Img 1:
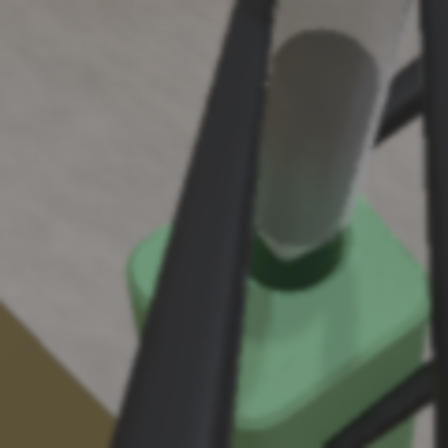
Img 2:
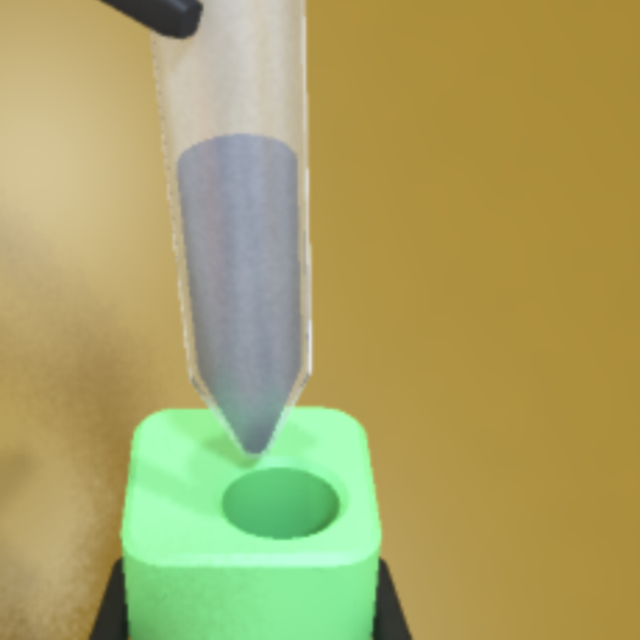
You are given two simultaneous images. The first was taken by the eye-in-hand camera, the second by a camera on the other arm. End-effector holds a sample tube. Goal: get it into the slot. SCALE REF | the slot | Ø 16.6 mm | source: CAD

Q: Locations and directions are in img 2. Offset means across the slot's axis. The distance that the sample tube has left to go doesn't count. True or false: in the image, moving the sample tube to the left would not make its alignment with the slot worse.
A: False
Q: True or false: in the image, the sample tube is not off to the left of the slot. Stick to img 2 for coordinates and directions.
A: False
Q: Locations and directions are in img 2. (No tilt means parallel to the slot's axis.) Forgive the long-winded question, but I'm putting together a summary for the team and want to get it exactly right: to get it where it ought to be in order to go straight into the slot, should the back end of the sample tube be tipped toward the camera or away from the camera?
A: Away
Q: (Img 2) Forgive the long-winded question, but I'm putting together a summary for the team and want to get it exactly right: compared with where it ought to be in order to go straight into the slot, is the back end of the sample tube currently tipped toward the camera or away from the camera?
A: Toward
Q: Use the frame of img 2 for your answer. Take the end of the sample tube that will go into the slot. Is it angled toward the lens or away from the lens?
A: Away from the lens
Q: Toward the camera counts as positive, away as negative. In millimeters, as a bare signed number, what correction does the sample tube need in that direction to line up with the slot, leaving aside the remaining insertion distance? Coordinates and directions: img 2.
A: 2.9
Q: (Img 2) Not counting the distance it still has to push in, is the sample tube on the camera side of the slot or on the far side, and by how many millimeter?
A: On the far side, 2.9 mm.
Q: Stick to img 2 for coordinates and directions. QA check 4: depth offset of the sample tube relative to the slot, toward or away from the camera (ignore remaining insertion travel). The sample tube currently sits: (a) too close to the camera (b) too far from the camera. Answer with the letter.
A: b
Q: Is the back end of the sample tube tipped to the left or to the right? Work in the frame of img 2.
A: left
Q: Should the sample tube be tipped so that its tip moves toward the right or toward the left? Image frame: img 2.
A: Its tip should move toward the left.
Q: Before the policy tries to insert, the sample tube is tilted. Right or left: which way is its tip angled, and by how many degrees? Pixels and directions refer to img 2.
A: Right, 3 degrees
